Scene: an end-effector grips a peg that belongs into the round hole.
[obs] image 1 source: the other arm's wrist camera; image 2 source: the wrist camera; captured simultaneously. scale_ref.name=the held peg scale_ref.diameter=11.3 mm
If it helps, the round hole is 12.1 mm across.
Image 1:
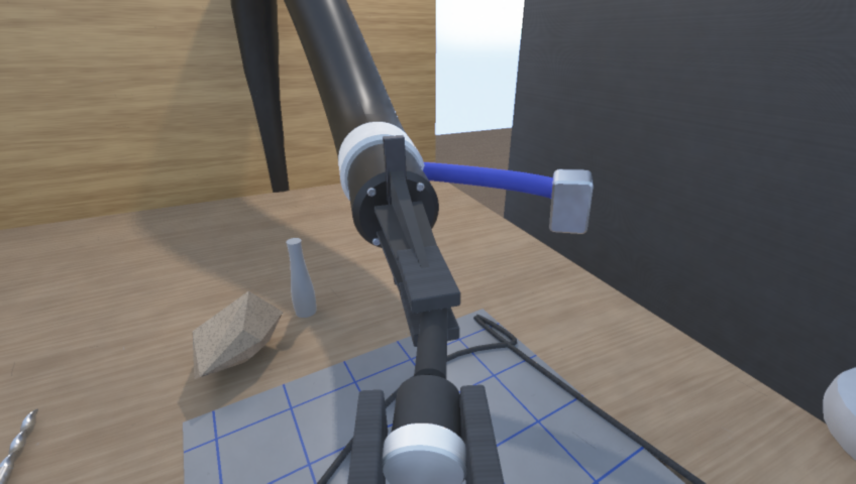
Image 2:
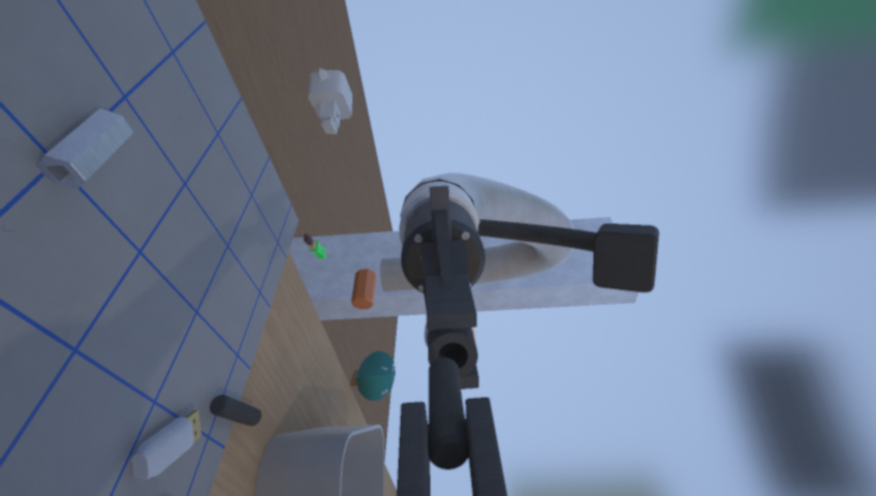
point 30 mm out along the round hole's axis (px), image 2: (458, 403)

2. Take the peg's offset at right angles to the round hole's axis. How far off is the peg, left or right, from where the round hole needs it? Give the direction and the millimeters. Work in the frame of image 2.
4.2 mm left

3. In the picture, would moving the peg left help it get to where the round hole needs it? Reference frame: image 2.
No
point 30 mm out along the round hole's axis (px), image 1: (433, 329)
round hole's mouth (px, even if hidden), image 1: (428, 396)
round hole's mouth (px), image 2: (452, 356)
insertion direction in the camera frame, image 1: [-0.06, 0.51, -0.86]
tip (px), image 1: (429, 383)
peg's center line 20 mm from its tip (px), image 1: (432, 340)
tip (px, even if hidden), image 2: (443, 369)
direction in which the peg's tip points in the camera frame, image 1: [-0.06, 0.51, -0.86]
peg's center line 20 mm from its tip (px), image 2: (445, 402)
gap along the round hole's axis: 8.7 mm
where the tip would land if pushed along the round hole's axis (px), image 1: (428, 405)
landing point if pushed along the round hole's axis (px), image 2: (442, 357)
